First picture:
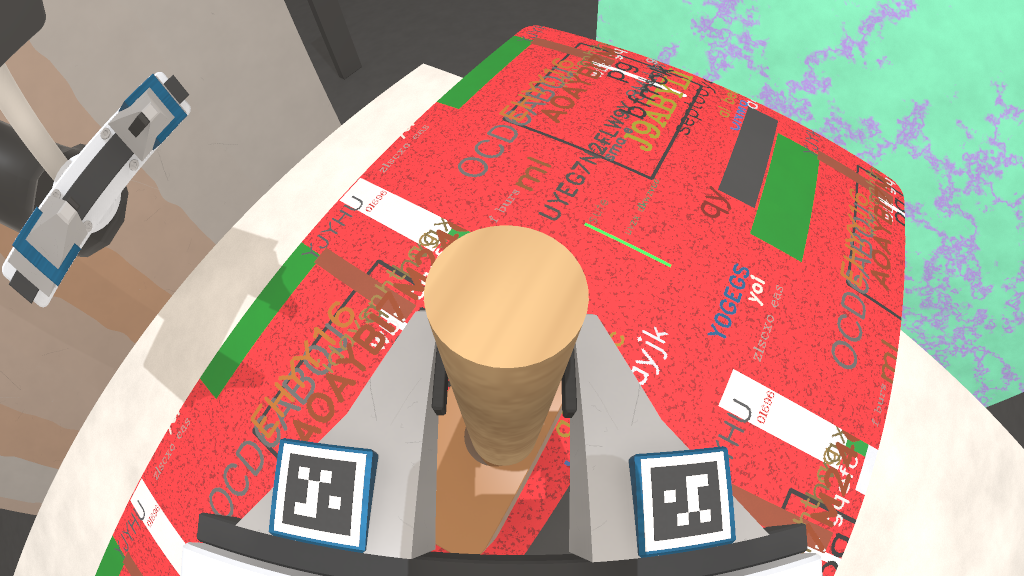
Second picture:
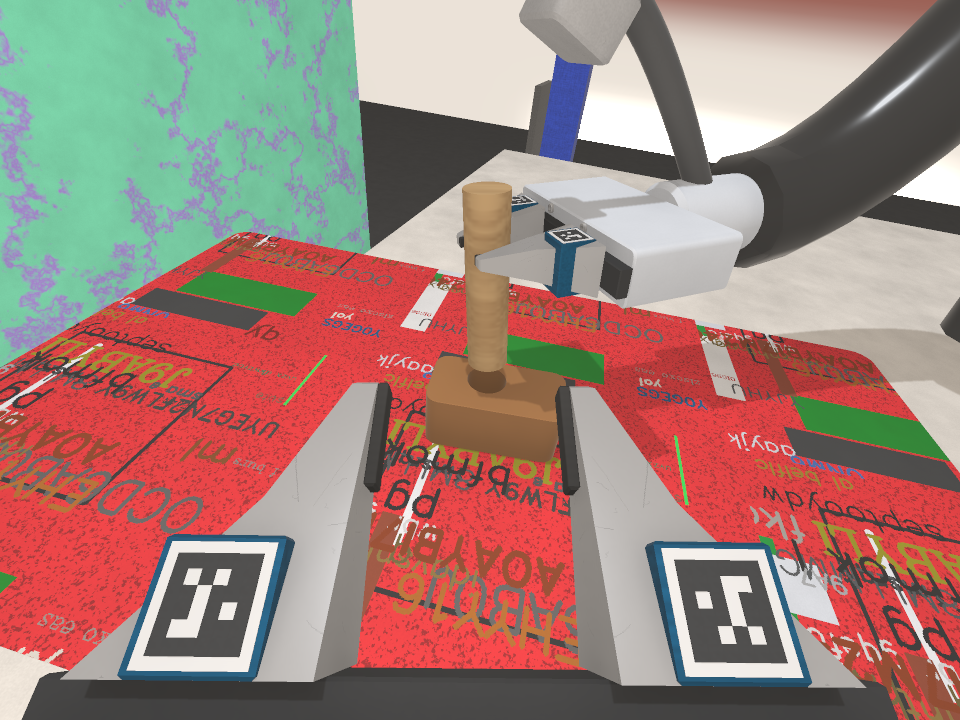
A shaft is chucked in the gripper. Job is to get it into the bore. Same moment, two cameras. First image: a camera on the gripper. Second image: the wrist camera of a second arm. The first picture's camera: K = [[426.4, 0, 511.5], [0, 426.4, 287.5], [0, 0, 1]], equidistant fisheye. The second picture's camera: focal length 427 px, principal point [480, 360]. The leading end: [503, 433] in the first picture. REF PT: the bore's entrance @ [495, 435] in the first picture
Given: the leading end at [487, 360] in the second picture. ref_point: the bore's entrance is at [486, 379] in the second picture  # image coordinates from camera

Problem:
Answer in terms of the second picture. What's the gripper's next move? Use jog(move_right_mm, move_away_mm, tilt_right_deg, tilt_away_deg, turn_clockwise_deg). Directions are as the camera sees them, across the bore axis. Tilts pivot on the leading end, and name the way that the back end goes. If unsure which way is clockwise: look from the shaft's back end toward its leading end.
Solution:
jog(1.3, -4.2, 6, -3, 0)

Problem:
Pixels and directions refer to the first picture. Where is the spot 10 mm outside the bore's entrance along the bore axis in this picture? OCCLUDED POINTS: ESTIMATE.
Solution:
[492, 432]

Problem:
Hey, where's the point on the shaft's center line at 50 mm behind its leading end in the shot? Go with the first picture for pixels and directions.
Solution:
[504, 392]

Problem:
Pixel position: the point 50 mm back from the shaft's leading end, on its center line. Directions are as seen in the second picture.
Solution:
[487, 282]

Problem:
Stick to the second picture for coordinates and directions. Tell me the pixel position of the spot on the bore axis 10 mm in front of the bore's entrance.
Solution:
[488, 367]

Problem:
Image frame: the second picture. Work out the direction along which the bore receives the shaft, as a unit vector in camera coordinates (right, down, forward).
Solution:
[-0.09, 0.77, 0.63]

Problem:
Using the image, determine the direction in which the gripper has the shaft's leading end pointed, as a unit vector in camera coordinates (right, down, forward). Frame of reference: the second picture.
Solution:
[0.01, 0.81, 0.59]

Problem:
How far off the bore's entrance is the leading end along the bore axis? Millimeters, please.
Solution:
11.8 mm

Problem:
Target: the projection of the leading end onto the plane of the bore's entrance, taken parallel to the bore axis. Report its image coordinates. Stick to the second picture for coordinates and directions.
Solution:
[485, 374]

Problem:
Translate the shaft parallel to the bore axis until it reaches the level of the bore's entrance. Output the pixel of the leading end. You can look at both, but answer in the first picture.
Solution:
[506, 437]

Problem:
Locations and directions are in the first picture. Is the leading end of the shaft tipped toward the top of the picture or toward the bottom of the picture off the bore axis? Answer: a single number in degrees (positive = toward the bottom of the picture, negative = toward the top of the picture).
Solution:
5

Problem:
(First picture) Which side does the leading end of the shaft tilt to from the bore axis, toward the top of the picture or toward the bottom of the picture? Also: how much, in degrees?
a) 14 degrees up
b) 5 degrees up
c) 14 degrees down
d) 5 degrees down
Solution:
d
